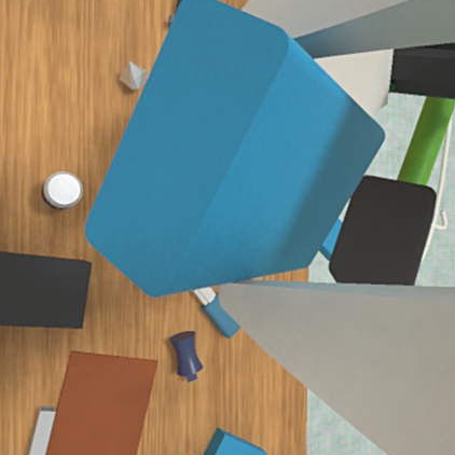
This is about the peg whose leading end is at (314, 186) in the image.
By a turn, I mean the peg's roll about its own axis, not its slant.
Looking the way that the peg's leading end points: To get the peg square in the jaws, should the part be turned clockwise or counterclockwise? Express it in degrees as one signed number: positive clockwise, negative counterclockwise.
-32
